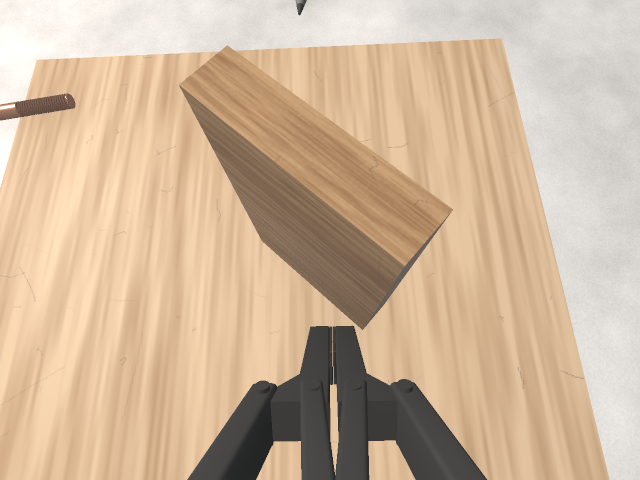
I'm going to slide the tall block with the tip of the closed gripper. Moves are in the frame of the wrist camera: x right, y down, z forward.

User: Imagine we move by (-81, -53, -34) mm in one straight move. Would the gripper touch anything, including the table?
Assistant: No
